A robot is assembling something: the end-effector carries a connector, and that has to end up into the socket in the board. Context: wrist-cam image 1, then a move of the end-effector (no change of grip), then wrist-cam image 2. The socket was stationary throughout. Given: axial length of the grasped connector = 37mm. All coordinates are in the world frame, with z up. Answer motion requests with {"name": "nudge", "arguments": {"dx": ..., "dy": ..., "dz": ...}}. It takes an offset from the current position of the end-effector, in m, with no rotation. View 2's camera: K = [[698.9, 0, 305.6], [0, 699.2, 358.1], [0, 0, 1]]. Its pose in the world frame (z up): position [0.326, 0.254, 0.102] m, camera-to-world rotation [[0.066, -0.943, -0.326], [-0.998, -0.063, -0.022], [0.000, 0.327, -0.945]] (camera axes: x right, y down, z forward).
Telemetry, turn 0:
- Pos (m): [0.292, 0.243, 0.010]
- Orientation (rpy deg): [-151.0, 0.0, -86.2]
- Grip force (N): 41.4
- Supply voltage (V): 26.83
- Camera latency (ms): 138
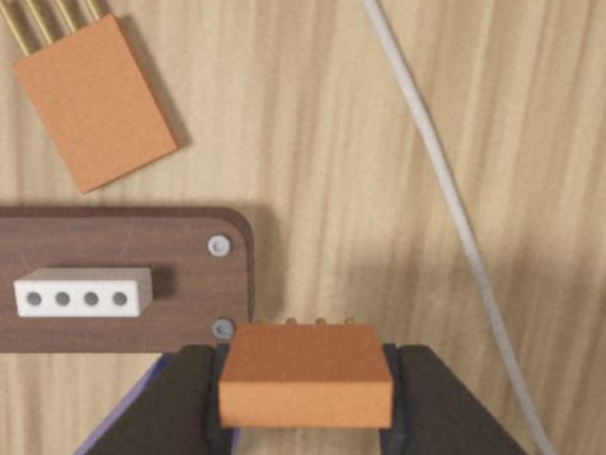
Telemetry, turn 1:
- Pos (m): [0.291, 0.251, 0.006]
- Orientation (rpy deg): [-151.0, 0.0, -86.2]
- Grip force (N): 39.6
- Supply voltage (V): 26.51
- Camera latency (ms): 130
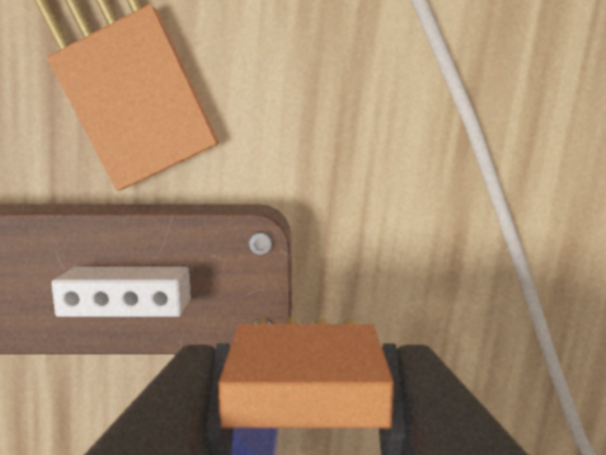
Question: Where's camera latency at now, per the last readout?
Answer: 130 ms
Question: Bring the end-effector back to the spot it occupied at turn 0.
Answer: {"name": "nudge", "arguments": {"dx": 0.001, "dy": -0.008, "dz": 0.004}}
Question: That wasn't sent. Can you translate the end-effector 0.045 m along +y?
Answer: {"name": "nudge", "arguments": {"dx": 0.000, "dy": 0.045, "dz": 0.000}}
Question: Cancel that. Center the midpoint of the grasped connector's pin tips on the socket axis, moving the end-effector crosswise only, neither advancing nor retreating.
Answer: {"name": "nudge", "arguments": {"dx": 0.002, "dy": 0.033, "dz": 0.000}}
